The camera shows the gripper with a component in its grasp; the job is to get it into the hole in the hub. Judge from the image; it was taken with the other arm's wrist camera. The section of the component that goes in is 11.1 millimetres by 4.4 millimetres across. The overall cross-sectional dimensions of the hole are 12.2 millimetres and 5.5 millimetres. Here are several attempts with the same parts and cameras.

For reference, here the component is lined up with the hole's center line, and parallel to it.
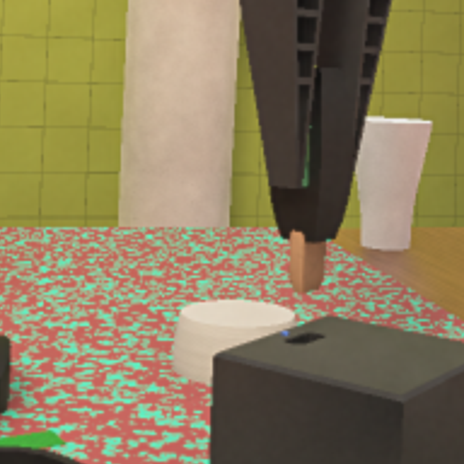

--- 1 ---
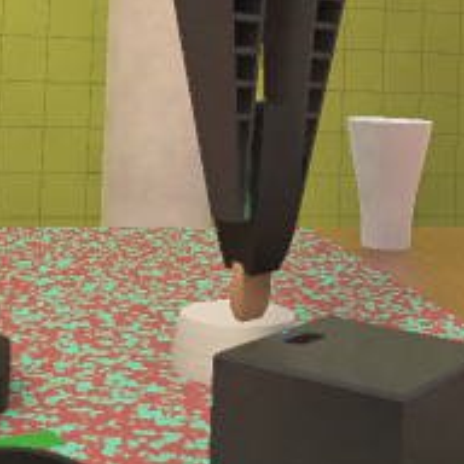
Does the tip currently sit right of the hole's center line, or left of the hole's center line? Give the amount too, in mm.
14 mm left

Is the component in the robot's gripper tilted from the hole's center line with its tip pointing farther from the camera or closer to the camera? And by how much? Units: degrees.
4 degrees farther

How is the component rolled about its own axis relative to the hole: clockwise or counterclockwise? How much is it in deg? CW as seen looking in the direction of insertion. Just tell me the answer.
10 degrees clockwise

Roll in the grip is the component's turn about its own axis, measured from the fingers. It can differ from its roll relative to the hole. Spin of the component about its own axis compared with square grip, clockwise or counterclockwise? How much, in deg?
9 degrees clockwise

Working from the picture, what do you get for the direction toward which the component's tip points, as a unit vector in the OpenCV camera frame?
[-0.07, 1.00, 0.03]

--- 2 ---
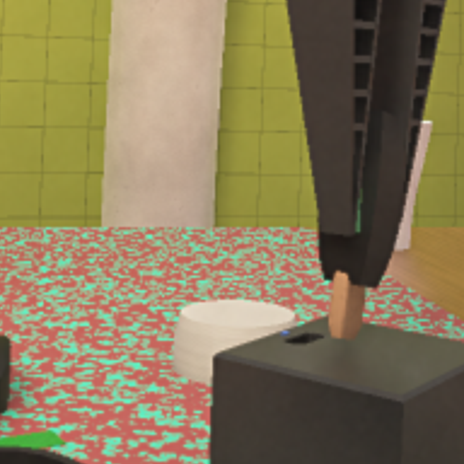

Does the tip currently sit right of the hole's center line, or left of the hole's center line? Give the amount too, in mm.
9 mm right

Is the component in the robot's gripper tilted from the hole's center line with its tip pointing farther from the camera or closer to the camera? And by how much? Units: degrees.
12 degrees closer

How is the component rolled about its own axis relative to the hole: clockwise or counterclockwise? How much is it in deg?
3 degrees counterclockwise

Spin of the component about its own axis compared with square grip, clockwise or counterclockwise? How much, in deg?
0 degrees

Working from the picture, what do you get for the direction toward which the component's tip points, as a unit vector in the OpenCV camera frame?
[-0.16, 0.96, -0.24]

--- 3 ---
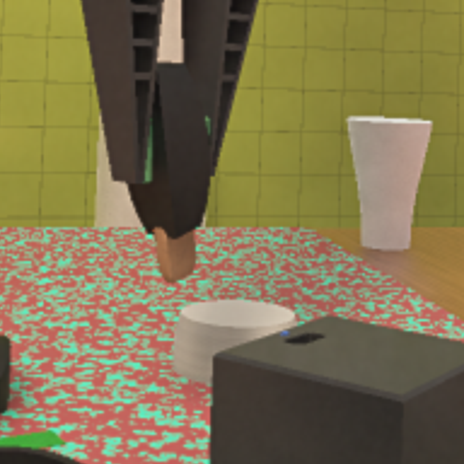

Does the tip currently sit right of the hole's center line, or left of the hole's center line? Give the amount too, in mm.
32 mm left

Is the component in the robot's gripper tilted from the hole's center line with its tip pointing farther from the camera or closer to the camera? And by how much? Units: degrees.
11 degrees farther

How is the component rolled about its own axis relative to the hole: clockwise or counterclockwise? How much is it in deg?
2 degrees clockwise

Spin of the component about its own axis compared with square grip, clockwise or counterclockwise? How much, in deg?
0 degrees

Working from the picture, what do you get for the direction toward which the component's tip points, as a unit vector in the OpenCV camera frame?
[0.09, 0.98, 0.16]

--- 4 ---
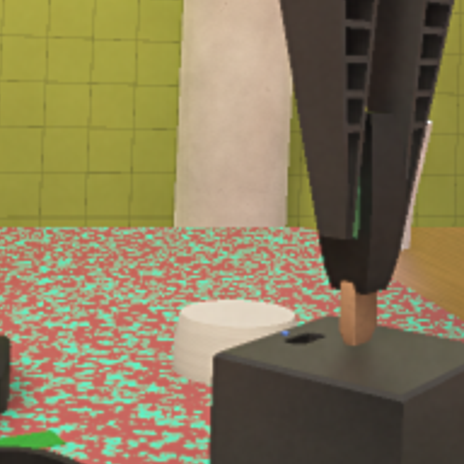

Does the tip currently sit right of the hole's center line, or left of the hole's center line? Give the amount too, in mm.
13 mm right

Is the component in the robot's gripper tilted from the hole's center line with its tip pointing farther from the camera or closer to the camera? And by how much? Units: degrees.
0 degrees

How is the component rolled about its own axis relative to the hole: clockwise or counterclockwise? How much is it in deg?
3 degrees clockwise

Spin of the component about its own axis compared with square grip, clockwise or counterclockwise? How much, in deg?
0 degrees

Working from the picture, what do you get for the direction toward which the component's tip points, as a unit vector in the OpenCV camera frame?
[-0.04, 1.00, -0.04]
